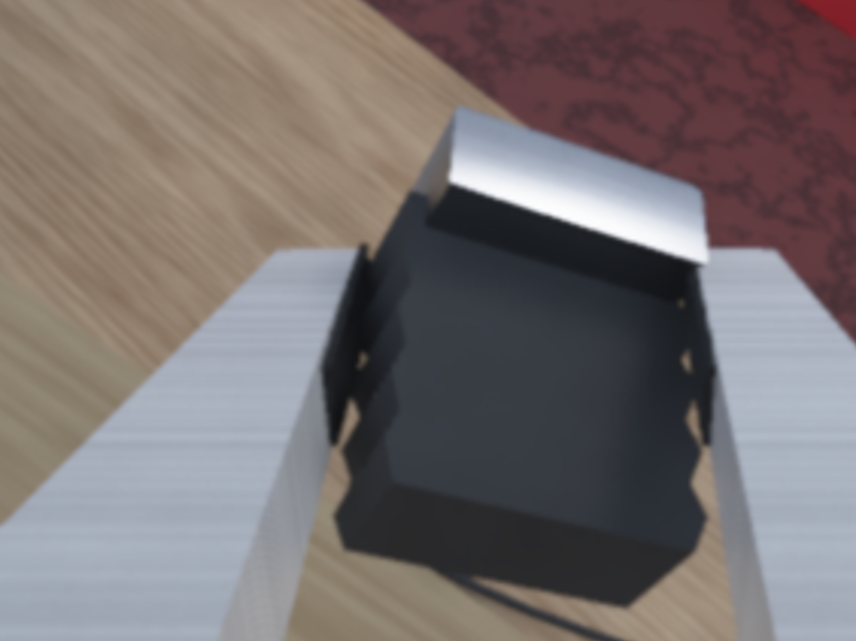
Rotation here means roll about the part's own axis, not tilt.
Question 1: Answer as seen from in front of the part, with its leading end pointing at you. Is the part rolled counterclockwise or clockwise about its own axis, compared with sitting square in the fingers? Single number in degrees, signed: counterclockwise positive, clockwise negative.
26
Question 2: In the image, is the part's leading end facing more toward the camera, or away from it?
Away
